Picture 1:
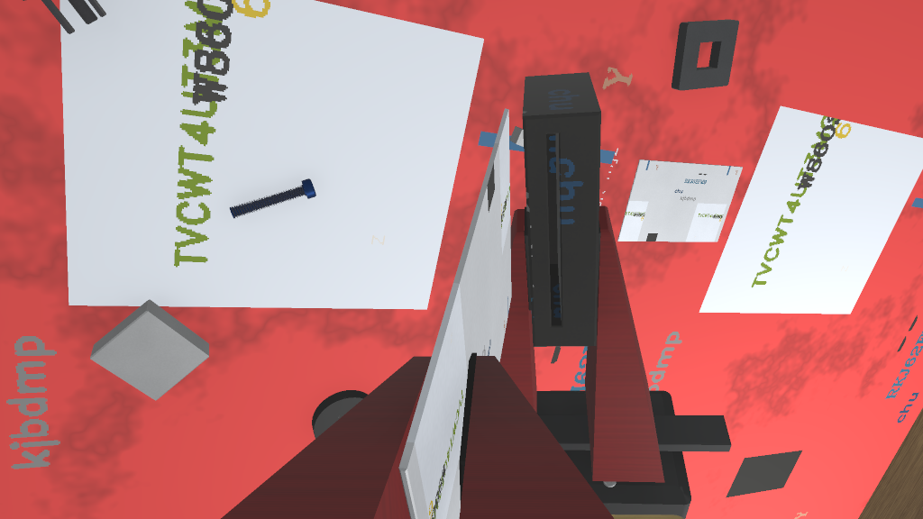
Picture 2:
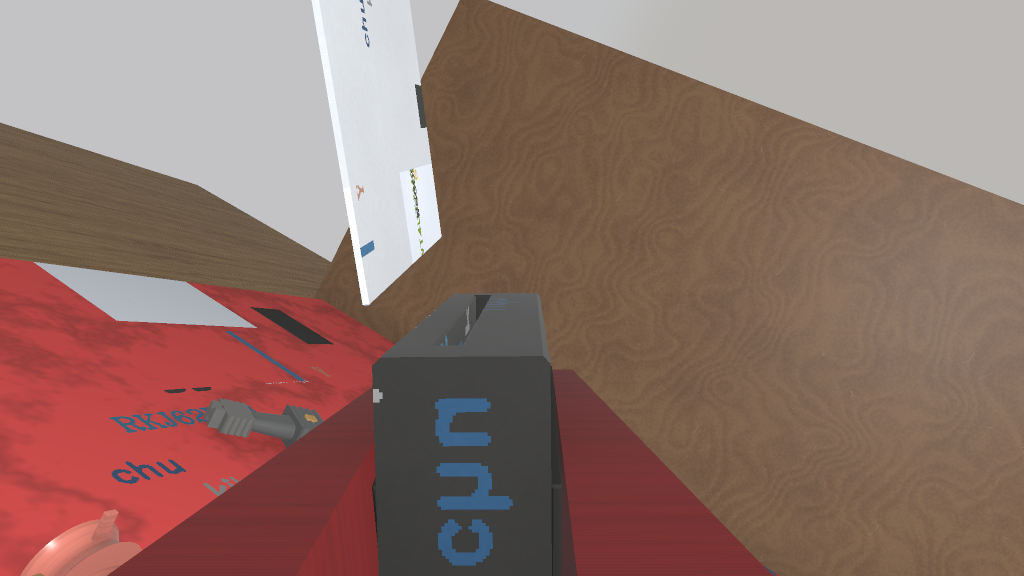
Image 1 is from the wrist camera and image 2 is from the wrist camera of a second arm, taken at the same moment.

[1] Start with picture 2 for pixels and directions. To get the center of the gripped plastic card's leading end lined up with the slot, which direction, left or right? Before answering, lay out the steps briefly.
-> Tip at (411, 264), slot at (470, 313)
Gap along the axis ≈ 7.1 mm
Pushed straight in, it lands at (412, 305)
Its miss has a component of 57.8 px left
Scale that way ≈ 6.19 px/mm
Offset = 57.8 / 6.19 = 9.3 mm
Answer: right
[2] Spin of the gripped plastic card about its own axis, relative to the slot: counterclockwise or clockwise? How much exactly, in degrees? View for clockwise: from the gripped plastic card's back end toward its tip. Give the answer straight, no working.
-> clockwise, 3°
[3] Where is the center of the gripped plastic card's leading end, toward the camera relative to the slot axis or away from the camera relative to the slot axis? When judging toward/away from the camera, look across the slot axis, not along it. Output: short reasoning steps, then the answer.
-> Picture 2: tip at (411, 264), slot at (470, 313)
Picture 1: tip at (508, 213), slot at (554, 239)
Let g be the gap along the axis, d the offset away from picture 2's camera, and s the offset to the right in picture 2
s ≈ -9.3 mm
In picture 2 it looks 8.6 mm out along the axis: 0.99 g + 0.13 d + 0.01 s = 8.6
In picture 1 it looks -6.8 mm out along the axis: 0.48 g - 0.87 d - 0.09 s = -6.8
Solving: g = 7.1 mm, d = 12.7 mm
Answer: away
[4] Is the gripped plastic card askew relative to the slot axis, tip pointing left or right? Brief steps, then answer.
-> Tip at (411, 264)
30 mm back along its center line: (384, 81)
If it were straight, that would be at (406, 83)
The difference has a component of 20.9 px left
At about 6.23 px/mm, that's 20.9 / 6.23 = 3.4 mm
Its back end leans asin(3.4 / 30) = 7° that way, so its tip points right
Answer: right
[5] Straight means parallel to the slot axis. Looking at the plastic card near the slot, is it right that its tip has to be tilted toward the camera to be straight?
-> Yes
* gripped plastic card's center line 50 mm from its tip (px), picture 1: (473, 373)
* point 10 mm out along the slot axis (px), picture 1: (555, 258)
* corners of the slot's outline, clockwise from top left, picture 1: (546, 134), (558, 133), (561, 326), (551, 326)
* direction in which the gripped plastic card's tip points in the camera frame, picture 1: [0.17, -0.63, 0.76]
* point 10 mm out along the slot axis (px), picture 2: (469, 248)
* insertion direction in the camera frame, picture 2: [0.01, 1.00, 0.09]
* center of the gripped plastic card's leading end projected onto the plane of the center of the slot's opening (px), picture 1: (509, 200)
